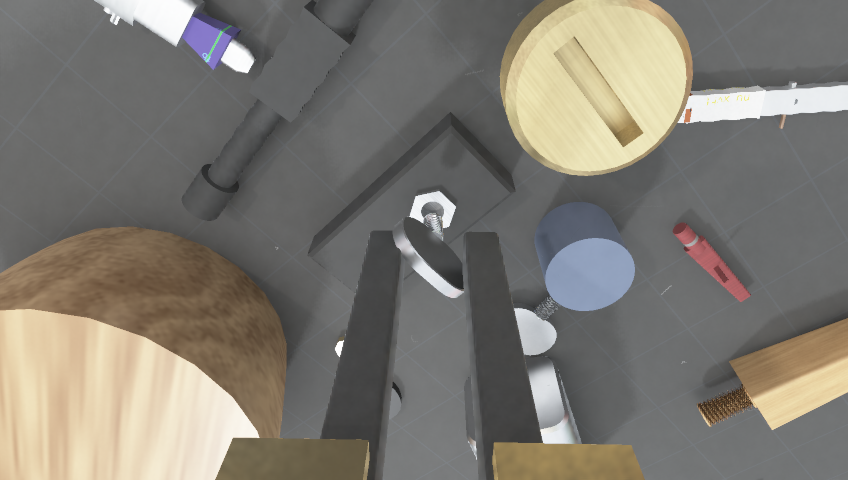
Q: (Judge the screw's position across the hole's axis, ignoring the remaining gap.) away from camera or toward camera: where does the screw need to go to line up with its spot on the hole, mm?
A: away from camera, 2.7 mm
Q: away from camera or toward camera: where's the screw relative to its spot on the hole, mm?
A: toward camera, 2.7 mm
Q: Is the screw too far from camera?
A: No
